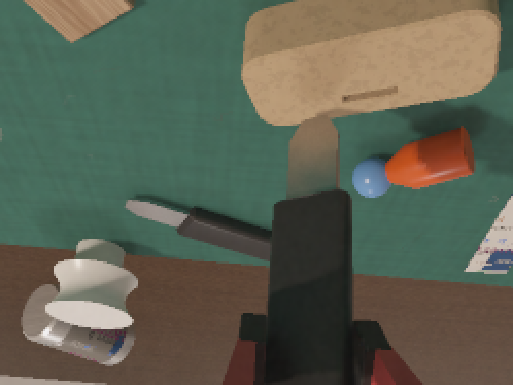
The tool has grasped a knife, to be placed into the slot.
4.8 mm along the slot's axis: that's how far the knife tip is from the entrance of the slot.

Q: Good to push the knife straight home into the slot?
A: No. Tilt the knife's tail end 3 degrees away from the camera, pivoting on its leading end. Turn it 6 degrees clockwise, as seen from its tail end. Shift the knife 16.8 mm right and 3.3 mm towards the camera. Then slide it straight in.
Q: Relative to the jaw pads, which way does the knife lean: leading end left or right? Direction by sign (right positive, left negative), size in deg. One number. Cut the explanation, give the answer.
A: 1
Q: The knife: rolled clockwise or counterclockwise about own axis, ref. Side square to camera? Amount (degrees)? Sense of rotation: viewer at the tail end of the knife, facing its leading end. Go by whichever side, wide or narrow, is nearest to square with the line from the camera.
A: Counterclockwise, 20 degrees
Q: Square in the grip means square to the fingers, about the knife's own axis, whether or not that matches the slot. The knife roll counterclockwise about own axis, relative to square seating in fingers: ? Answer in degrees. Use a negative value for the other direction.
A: 25
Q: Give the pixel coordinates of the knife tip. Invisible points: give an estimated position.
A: (314, 118)
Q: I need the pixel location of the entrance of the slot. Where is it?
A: (370, 95)
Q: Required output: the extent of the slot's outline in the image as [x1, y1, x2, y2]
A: [342, 87, 398, 103]
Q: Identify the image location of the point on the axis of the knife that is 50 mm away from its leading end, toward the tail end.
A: (310, 258)
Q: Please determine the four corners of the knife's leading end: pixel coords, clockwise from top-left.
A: (302, 120), (326, 114), (327, 116), (303, 122)
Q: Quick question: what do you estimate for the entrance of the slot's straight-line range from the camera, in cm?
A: 18.5 cm
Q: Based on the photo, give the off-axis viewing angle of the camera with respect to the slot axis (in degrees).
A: 49 degrees
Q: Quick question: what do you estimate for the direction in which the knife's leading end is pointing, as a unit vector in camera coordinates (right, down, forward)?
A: [0.09, -0.91, 0.41]
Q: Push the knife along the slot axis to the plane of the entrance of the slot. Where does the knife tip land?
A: (315, 106)
